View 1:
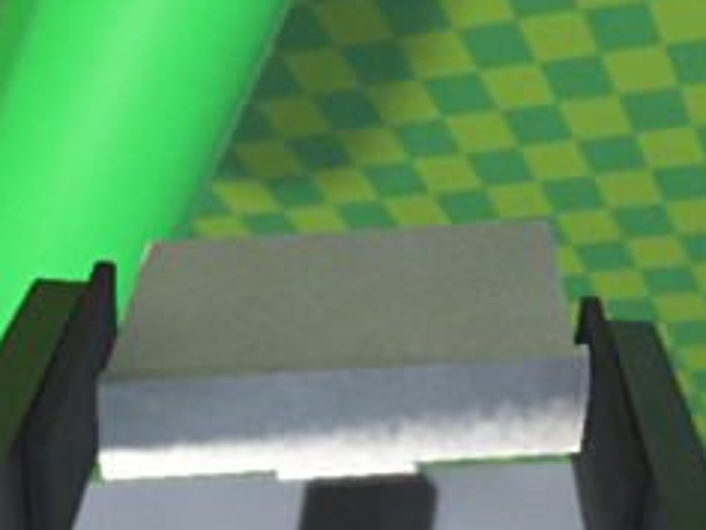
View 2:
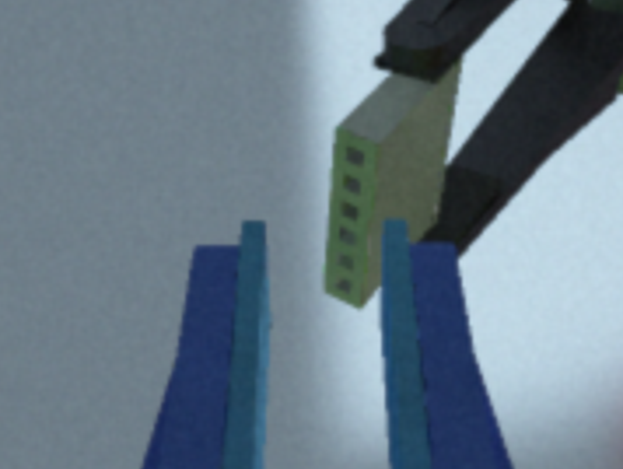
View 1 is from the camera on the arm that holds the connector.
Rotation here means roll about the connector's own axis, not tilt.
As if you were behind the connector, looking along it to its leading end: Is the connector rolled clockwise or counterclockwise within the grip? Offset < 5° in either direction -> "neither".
counterclockwise

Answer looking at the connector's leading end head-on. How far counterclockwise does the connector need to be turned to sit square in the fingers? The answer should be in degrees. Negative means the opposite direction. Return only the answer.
8

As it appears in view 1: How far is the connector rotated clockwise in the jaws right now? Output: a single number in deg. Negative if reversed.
-8

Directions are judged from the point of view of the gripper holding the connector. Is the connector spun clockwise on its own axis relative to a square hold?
no

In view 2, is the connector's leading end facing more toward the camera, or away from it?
toward
